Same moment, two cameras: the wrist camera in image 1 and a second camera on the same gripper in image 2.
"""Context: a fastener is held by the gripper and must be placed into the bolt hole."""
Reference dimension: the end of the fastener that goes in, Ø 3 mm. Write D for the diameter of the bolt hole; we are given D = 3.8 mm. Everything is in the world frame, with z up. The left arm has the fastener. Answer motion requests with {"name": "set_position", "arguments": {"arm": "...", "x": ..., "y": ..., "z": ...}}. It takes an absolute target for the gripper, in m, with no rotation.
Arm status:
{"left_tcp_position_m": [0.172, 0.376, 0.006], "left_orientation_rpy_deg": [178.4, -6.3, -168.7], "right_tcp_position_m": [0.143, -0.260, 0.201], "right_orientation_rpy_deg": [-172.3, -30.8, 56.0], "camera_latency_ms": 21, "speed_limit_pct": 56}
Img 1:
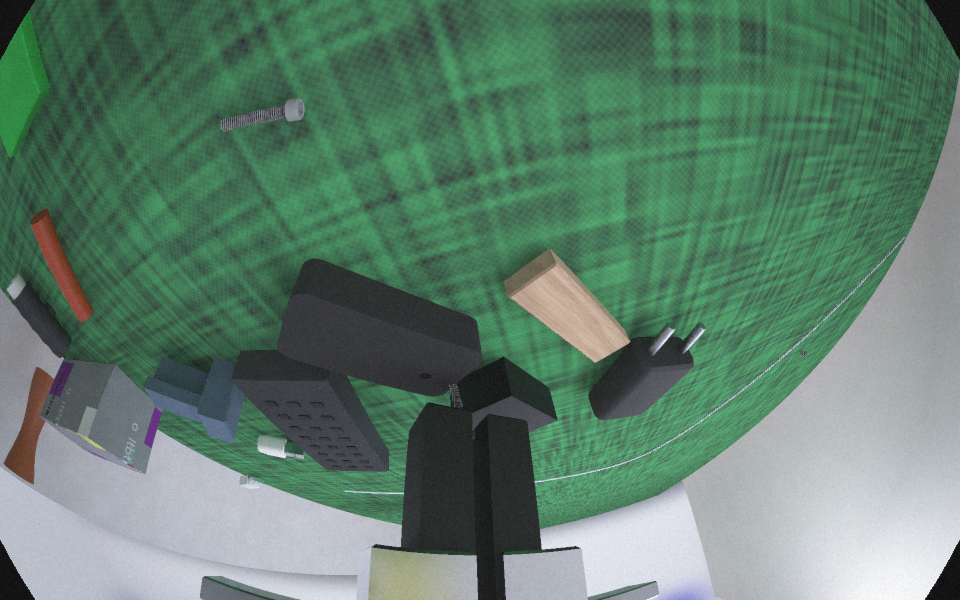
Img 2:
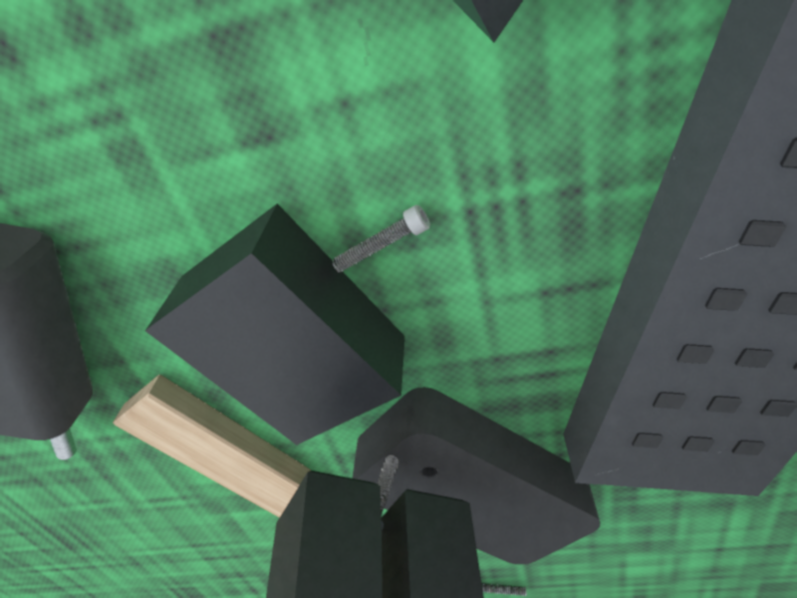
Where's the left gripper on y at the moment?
0.376 m

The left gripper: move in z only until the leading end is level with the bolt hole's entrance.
{"name": "set_position", "arguments": {"arm": "left", "x": 0.172, "y": 0.376, "z": 0.005}}

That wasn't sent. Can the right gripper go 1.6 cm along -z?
{"name": "set_position", "arguments": {"arm": "right", "x": 0.143, "y": -0.260, "z": 0.185}}
